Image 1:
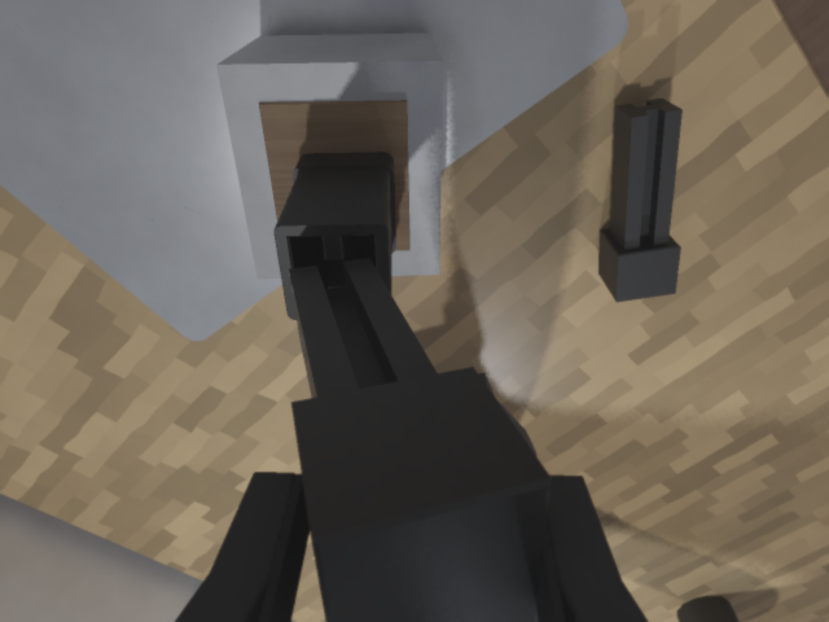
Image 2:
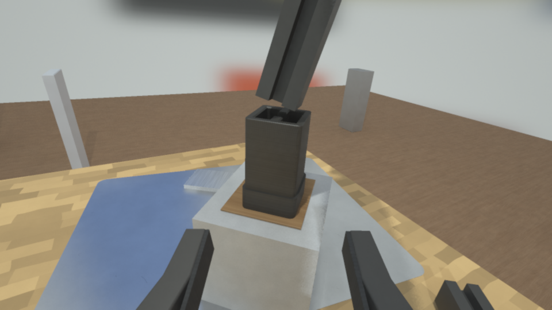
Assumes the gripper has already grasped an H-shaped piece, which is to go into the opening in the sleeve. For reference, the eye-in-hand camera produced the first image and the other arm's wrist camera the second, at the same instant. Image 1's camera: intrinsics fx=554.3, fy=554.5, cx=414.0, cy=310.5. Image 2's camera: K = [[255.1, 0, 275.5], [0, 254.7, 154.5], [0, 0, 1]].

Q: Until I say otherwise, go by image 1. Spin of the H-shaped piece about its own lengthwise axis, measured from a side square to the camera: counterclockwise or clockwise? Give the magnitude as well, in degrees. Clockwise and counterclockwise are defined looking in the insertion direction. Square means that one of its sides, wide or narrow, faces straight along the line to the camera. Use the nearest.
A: 12.0 degrees clockwise

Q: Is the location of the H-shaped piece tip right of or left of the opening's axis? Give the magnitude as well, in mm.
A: 1.1 mm right

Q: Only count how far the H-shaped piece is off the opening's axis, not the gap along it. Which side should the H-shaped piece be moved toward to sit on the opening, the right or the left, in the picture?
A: left

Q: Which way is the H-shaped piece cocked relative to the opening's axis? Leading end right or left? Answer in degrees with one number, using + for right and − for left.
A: -12.5

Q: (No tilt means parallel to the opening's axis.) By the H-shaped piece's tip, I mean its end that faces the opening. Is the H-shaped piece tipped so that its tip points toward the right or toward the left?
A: Its tip points toward the left.

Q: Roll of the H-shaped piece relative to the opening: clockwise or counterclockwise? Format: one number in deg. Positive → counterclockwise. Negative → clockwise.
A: 0.6

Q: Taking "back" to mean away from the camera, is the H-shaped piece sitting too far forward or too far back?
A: too far back

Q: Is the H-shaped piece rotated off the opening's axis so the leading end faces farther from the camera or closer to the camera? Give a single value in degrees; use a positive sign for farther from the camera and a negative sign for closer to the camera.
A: 9.5
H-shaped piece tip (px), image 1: [334, 299]
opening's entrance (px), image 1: [335, 274]
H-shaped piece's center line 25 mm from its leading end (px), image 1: [345, 331]
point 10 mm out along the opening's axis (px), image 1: [333, 287]
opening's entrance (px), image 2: [280, 114]
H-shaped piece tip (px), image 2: [279, 100]
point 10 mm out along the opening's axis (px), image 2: [281, 101]
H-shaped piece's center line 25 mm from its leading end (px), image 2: [291, 66]
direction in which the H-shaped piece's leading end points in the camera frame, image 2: [-0.32, 0.87, 0.38]
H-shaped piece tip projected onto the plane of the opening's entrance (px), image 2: [278, 115]
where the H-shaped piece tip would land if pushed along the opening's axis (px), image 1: [336, 284]
